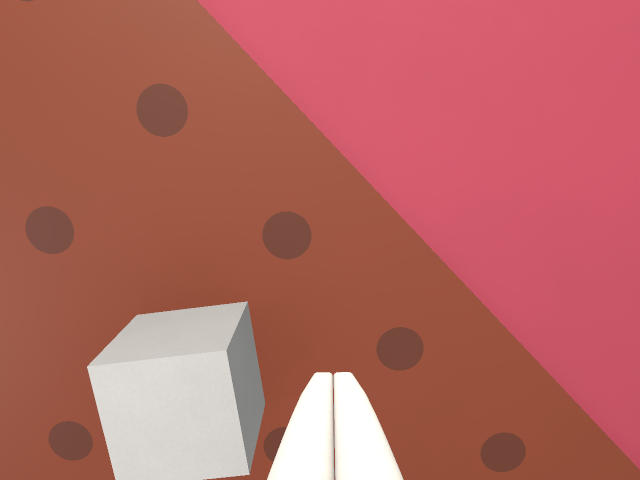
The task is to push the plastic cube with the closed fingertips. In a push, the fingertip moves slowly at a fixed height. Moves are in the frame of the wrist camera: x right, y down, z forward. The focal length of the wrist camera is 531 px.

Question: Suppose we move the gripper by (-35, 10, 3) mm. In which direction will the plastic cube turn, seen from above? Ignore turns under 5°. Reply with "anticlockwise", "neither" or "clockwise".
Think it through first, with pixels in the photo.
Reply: The push goes from (333, 395) to (206, 428).
In the photo, it goes mostly left.
The center of mass is at (188, 387). Projected to the push's height, it's at (174, 413).
The push's line passes below the center of mass.
Pushing left, below the center of mass, turns it clockwise.
Answer: clockwise

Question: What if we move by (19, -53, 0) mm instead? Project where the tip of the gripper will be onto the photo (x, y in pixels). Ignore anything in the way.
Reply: (404, 197)

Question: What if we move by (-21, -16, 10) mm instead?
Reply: (258, 328)

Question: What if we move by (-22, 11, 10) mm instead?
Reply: (254, 424)
